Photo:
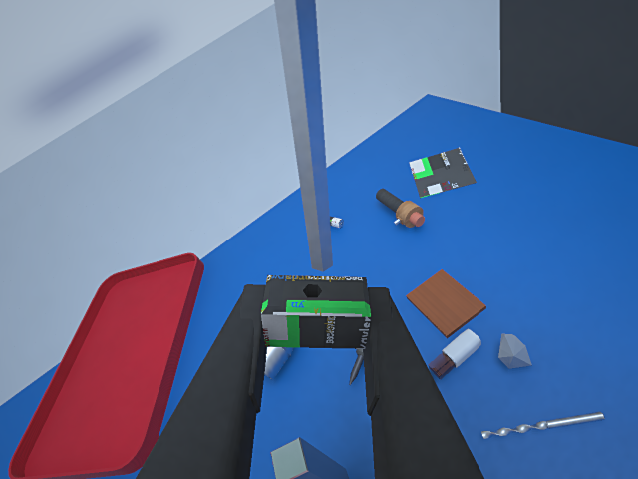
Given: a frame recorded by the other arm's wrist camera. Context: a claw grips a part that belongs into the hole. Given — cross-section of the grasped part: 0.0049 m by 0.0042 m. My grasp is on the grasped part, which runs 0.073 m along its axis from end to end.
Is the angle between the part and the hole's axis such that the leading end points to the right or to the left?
Right

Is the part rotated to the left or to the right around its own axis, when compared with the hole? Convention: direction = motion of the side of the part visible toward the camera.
Left

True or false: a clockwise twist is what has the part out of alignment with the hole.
True

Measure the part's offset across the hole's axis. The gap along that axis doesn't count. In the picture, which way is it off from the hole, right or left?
right

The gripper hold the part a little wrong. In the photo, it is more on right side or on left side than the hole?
Right side

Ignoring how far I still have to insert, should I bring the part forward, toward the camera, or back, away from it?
I should bring it back.

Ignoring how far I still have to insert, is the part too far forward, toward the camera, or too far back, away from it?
It's too far forward.

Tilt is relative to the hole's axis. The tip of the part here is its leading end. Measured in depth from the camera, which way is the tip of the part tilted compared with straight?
Away from the camera

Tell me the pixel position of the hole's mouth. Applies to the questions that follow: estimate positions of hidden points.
[312, 291]

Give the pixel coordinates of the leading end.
[321, 263]

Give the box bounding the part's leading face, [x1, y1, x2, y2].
[311, 254, 332, 272]

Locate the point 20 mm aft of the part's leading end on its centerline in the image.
[313, 186]

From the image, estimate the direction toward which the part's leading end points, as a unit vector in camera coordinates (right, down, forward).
[0.07, 0.66, 0.75]

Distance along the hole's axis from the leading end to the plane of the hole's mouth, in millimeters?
21 mm

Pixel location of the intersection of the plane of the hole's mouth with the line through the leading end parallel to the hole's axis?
[319, 324]

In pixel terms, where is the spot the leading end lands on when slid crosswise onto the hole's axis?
[313, 230]
